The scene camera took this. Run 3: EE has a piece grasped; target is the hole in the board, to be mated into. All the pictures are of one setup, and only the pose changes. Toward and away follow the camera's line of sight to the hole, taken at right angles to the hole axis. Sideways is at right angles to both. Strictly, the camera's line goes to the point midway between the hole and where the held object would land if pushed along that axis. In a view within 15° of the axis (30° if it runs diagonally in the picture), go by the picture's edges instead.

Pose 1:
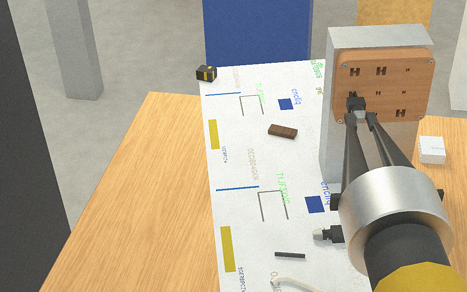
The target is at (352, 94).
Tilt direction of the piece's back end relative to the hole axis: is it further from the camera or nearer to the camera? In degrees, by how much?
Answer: 0°

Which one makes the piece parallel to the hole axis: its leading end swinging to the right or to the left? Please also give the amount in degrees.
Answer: 0°

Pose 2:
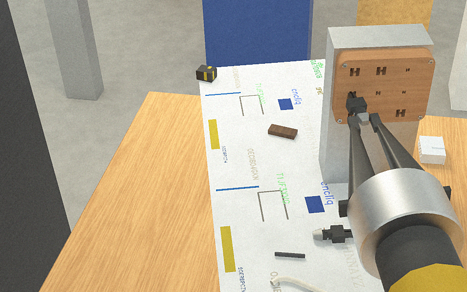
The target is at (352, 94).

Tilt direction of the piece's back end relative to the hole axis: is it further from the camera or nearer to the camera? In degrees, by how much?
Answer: 9° further

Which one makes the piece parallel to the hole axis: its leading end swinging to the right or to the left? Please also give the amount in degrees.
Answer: 7° right

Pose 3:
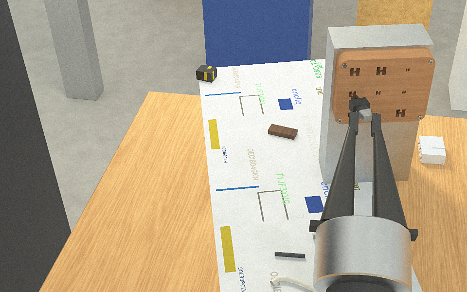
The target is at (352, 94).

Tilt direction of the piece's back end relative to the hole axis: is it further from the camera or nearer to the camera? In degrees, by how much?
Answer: 5° nearer

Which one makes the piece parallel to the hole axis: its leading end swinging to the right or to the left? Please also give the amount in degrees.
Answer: 9° right

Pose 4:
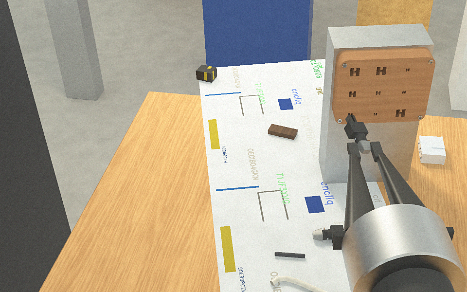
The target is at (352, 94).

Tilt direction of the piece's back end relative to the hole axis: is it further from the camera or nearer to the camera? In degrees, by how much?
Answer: 17° further

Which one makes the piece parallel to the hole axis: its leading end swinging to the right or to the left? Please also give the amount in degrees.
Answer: 7° right

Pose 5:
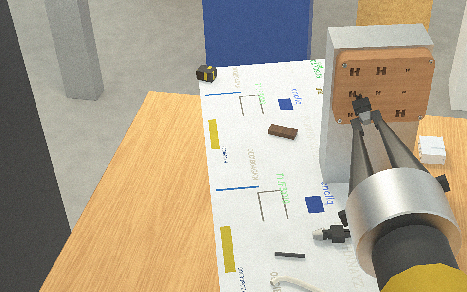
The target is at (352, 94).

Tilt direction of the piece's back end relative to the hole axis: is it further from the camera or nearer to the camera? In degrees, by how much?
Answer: 0°

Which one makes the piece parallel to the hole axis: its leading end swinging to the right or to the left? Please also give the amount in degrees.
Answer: 0°

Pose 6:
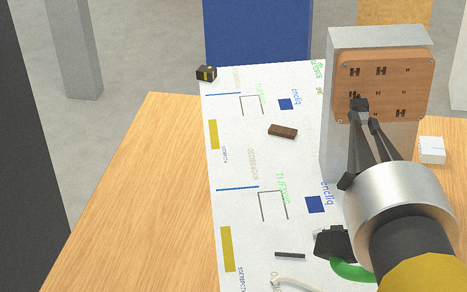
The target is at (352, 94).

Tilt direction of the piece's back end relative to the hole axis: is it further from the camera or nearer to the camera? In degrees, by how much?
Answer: 0°

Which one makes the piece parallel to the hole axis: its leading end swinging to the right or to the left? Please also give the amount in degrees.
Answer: 0°

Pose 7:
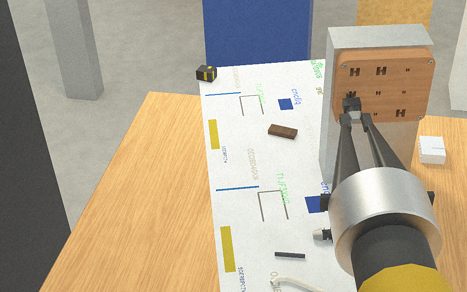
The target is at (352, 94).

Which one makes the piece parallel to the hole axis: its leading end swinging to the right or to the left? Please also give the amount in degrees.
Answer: 2° left

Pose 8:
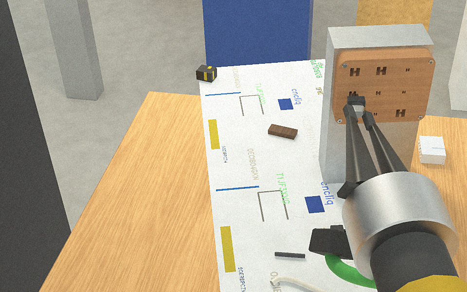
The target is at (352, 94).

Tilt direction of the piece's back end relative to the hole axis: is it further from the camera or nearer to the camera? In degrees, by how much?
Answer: 13° nearer

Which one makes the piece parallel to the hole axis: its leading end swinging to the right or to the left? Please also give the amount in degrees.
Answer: 3° left
